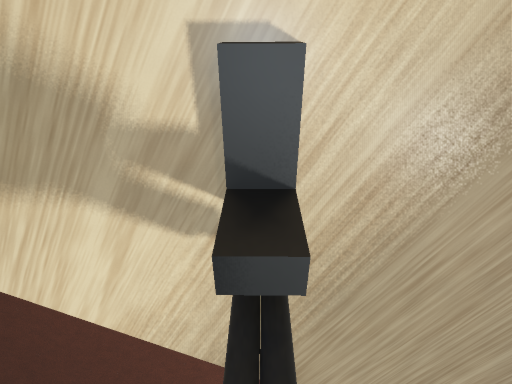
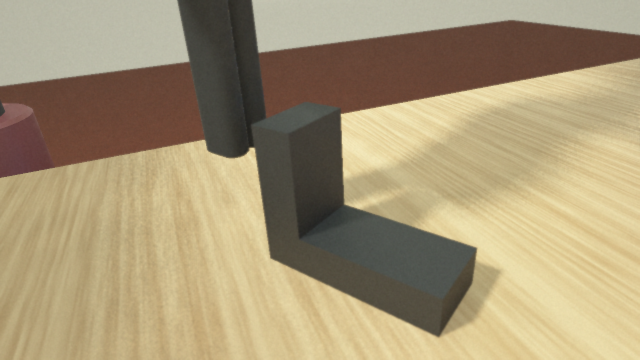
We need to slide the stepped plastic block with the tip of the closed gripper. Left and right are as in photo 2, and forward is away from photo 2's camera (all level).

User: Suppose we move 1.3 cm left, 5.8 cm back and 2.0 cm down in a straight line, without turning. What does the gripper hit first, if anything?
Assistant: Nothing
